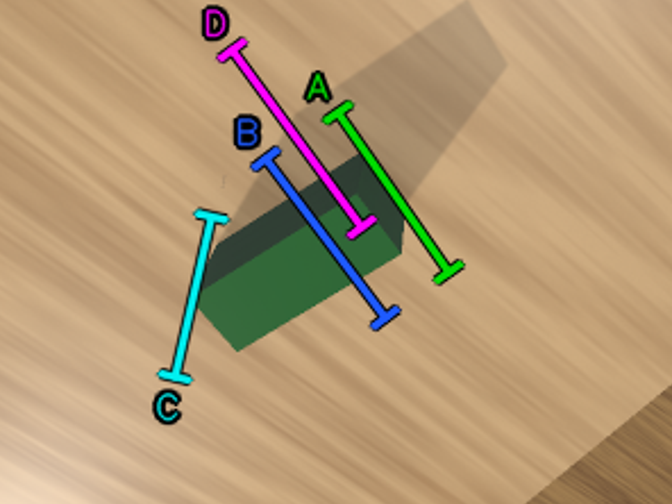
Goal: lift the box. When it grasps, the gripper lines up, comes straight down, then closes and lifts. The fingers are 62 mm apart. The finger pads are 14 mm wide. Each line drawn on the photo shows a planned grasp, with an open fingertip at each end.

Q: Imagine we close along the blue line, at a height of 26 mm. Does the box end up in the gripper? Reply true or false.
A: true
